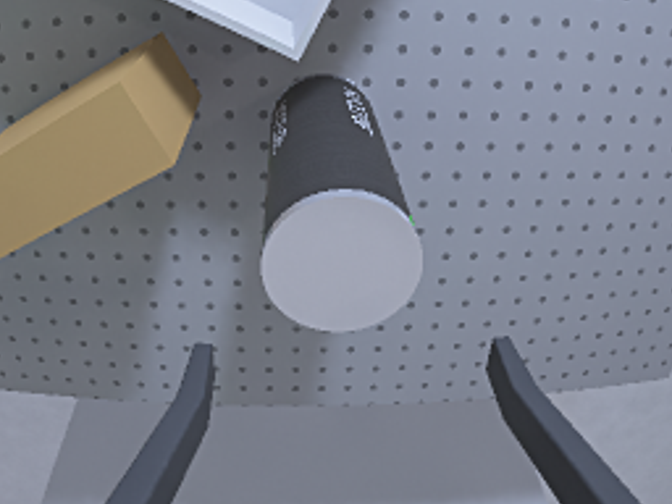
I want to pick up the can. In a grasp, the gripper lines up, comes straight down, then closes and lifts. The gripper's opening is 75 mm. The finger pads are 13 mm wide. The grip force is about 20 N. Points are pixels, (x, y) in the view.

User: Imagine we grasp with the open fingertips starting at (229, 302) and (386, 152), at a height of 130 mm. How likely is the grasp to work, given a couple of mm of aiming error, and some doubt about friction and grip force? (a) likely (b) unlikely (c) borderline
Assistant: c
